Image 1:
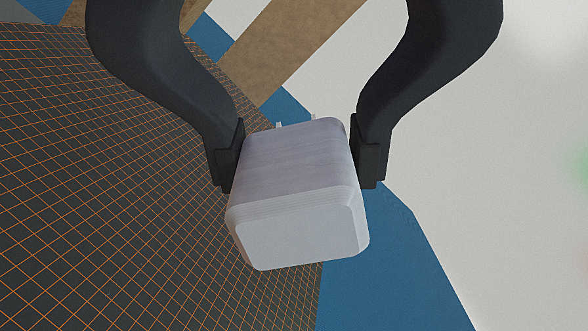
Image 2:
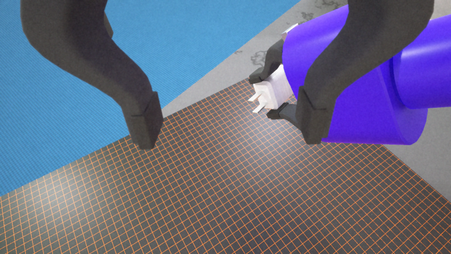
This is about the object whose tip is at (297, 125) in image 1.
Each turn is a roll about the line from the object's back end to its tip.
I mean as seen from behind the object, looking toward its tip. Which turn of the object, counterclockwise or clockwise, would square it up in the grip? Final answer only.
Clockwise
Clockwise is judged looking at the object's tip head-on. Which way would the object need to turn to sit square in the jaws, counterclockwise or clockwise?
Counterclockwise
